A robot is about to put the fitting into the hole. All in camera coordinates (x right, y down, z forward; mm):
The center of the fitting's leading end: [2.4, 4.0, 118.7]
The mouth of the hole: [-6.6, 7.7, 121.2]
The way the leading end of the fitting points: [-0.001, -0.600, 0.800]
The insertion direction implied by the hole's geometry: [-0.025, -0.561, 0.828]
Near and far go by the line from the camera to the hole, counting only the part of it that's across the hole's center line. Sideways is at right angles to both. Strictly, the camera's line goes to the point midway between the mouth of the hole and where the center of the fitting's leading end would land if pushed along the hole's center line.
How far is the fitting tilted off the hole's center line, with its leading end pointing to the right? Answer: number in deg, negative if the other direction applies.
1
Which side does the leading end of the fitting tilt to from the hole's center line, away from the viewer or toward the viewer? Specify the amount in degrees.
toward, 3°
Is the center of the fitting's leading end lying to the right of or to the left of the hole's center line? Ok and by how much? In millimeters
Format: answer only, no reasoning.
right, 9.0 mm
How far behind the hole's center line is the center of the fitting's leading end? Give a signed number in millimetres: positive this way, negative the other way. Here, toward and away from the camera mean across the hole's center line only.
-4.4
